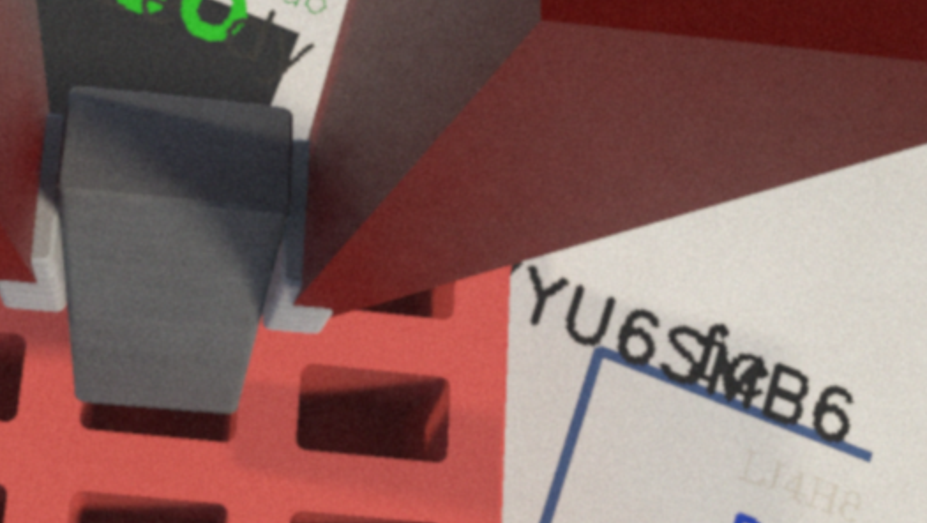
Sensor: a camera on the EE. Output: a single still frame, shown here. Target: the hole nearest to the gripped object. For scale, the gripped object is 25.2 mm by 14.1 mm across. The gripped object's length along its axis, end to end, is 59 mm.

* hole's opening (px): [161, 392]
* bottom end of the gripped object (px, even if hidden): [159, 366]
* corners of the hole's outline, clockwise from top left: [88, 340], [242, 356], [235, 443], [78, 429]
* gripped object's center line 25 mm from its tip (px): [165, 292]
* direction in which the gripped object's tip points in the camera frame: [-0.11, 0.40, 0.91]
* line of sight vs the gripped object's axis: 24.2°
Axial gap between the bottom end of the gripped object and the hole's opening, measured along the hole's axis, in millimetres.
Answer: Can't tell exactly from nearly end-on: roughly 4 to 24 mm. A look from the side would settle it.
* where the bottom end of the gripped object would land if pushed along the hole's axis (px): [157, 385]
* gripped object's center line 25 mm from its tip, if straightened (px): [162, 327]
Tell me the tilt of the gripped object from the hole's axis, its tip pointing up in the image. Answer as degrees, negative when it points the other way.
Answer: -11.9
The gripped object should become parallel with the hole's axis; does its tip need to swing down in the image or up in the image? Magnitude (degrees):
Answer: 11.9° up
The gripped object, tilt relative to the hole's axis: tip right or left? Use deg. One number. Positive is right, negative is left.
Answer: -0.9
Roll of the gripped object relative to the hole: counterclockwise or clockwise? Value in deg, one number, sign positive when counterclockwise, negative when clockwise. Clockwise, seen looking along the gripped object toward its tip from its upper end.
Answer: 1.0
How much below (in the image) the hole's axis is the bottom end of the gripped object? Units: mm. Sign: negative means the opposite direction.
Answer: -1.1
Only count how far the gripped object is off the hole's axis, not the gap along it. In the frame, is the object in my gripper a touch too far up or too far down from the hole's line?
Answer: up
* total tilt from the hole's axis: 11.9°
